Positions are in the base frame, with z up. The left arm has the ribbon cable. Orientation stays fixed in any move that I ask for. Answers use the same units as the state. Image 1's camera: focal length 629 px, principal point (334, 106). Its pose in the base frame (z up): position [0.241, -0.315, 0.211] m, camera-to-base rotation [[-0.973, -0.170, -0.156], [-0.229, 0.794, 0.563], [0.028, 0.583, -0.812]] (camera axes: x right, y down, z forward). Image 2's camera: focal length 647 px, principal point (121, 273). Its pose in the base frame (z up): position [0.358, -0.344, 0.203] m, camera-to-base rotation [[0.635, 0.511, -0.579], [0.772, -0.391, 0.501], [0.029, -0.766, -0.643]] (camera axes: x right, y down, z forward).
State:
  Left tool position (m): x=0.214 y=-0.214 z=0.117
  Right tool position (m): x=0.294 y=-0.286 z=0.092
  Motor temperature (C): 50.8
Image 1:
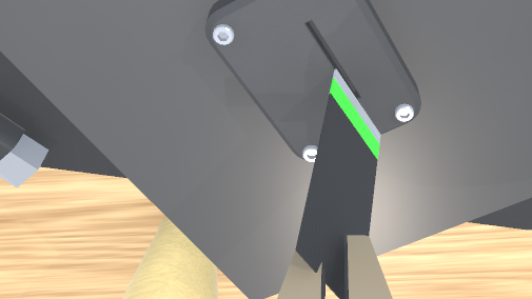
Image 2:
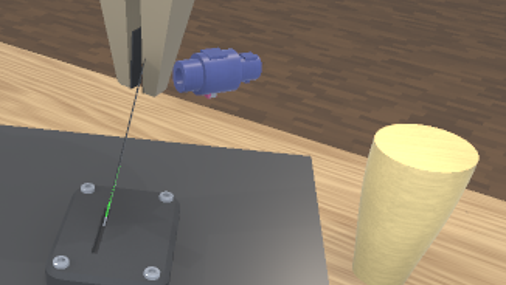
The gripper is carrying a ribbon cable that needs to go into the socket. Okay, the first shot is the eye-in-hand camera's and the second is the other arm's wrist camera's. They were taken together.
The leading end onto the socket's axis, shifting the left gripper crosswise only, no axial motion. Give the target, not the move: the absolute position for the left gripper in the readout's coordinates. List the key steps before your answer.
Now at x=0.214 y=-0.214 z=0.117
Move by x=0.009 y=-0.011 z=0.000
x: 0.214 + 0.009 = 0.223
y: -0.214 - 0.011 = -0.225
z: 0.117 + 0.000 = 0.117
=> x=0.223 y=-0.225 z=0.117
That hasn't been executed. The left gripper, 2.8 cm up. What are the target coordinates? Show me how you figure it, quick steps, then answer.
Now at x=0.214 y=-0.214 z=0.117
Move by x=0.000 y=0.000 z=0.028
x: 0.214 + 0.000 = 0.214
y: -0.214 + 0.000 = -0.214
z: 0.117 + 0.028 = 0.145
=> x=0.214 y=-0.214 z=0.145
